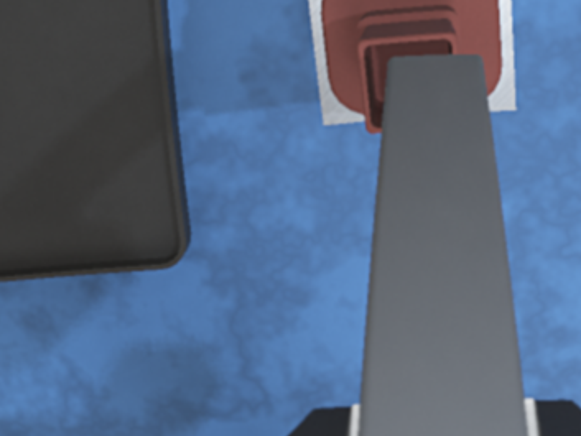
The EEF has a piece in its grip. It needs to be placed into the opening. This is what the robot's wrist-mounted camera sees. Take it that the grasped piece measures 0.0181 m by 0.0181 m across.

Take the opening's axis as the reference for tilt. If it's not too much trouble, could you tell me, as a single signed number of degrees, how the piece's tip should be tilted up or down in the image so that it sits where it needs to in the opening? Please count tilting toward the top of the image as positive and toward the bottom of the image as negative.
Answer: -14.8°
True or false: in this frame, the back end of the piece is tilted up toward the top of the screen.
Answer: False
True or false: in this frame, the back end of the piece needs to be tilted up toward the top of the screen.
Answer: True
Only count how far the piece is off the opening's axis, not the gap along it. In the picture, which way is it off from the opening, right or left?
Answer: right
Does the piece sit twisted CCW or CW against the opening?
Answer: It sits twisted 2.0° CW.
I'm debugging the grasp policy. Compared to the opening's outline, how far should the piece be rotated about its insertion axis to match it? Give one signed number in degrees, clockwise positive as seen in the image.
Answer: -2.0°
